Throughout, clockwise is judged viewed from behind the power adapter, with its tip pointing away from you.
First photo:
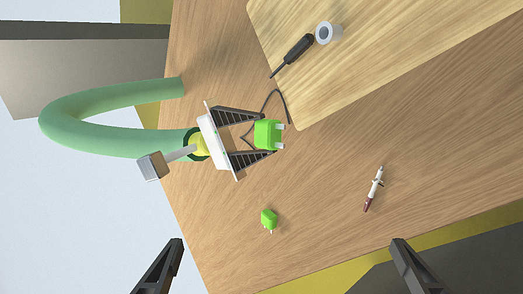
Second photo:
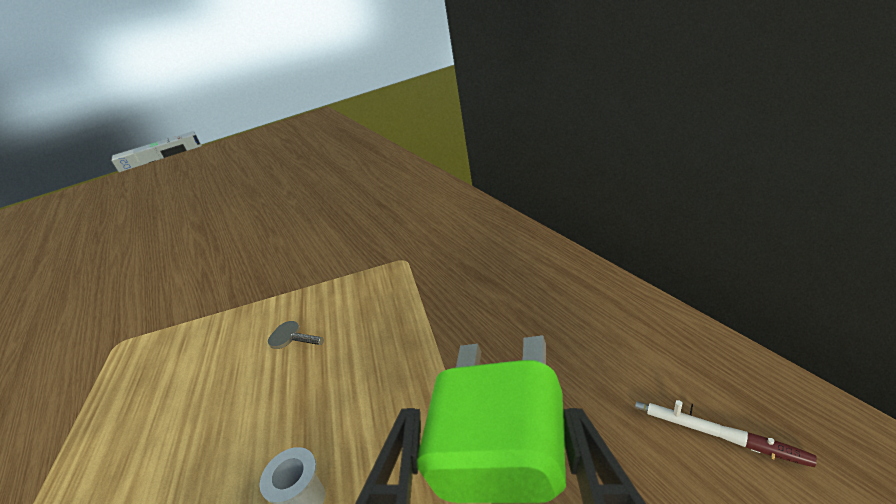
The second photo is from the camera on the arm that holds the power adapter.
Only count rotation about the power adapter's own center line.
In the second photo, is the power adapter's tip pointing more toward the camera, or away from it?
away

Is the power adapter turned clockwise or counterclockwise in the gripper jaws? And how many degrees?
counterclockwise, 20°
